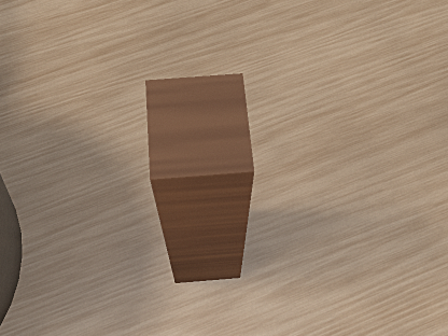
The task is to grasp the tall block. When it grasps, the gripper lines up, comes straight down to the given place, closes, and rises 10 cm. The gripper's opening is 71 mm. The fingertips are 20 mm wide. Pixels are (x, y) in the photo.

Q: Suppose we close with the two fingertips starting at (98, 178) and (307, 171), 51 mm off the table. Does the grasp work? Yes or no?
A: Yes
